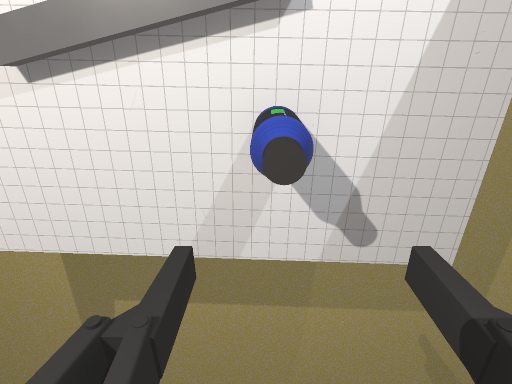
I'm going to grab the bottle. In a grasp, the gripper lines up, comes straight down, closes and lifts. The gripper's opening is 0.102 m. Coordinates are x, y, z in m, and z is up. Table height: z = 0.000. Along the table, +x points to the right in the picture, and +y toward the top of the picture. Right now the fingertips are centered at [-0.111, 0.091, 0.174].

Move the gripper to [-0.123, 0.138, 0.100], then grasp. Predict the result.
It slips out as the fingers close.
